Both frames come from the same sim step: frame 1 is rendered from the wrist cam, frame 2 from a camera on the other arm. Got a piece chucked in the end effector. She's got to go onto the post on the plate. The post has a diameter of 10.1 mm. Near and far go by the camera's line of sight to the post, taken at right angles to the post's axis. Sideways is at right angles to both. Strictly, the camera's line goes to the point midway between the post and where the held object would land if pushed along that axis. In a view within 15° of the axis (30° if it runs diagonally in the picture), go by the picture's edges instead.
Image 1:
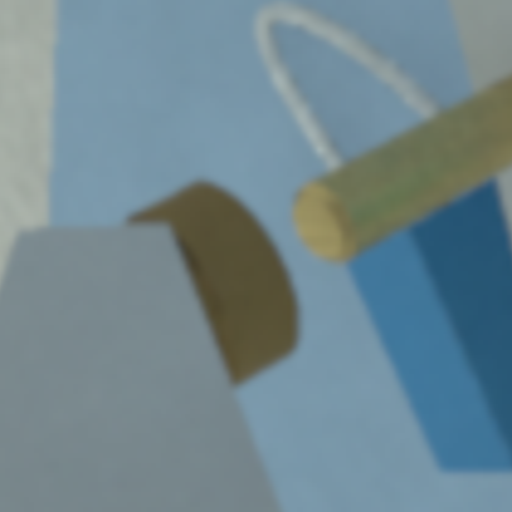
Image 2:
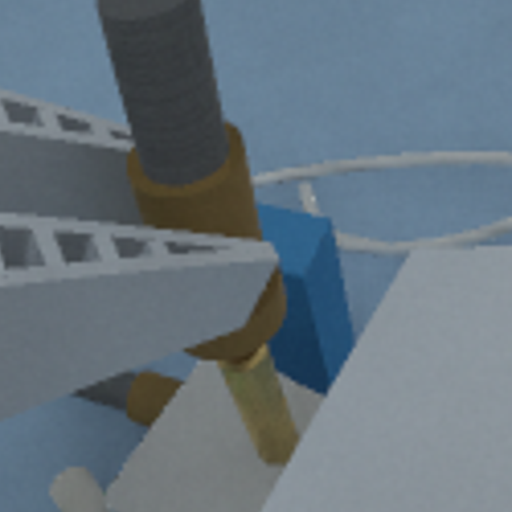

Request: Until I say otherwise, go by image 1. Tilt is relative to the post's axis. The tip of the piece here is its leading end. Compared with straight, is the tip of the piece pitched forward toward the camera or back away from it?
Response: The tip is pitched forward toward the camera.
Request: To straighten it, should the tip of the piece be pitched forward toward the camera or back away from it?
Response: The tip should be pitched back away from the camera.
